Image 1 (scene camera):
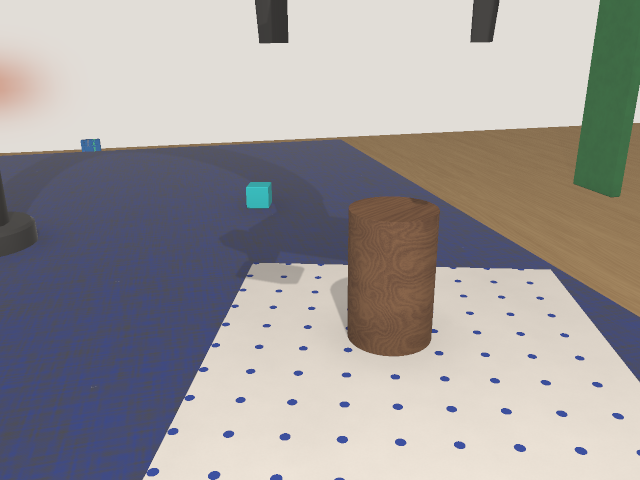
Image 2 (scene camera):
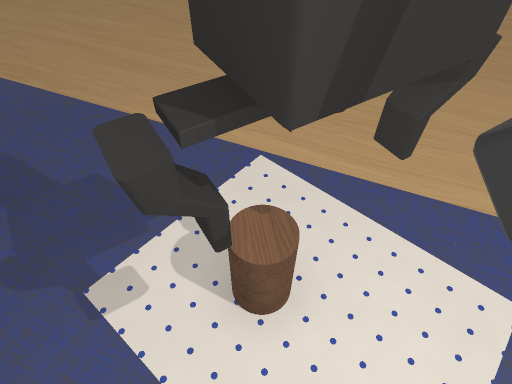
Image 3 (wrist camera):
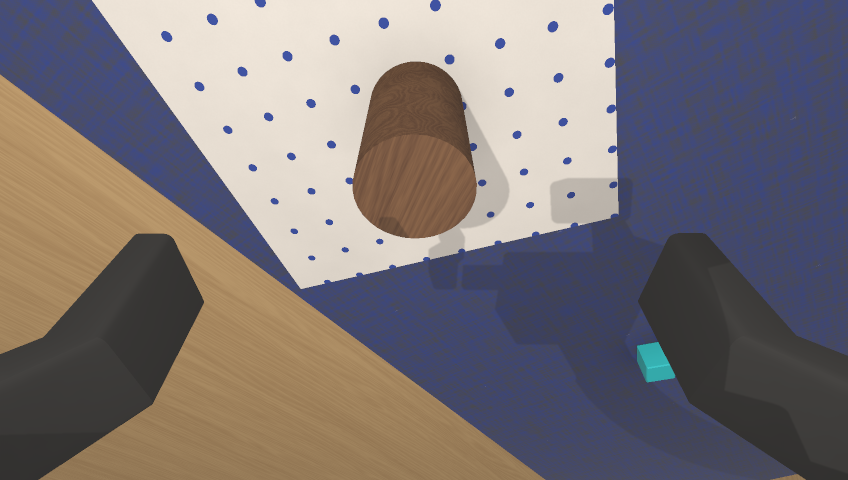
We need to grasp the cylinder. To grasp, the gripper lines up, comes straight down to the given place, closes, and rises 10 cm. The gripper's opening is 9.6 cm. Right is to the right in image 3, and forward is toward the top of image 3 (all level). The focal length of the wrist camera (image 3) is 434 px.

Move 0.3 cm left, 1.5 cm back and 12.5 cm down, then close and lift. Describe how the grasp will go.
It slips out as the fingers close.

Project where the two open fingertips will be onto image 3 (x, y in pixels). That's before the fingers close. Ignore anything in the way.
(307, 98) and (521, 98)

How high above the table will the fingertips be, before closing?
5.6 cm
